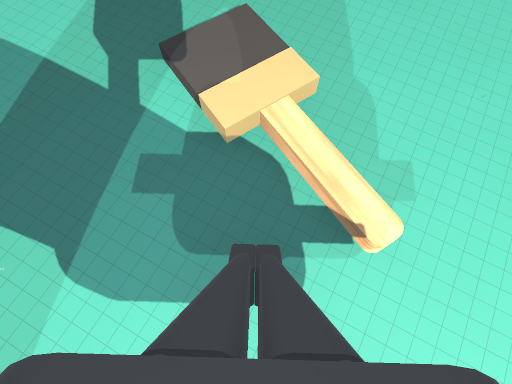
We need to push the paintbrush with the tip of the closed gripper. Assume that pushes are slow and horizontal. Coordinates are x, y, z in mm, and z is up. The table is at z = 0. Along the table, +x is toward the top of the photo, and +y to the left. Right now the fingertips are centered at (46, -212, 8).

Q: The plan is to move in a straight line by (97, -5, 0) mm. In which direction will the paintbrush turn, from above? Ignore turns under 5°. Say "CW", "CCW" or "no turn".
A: no turn
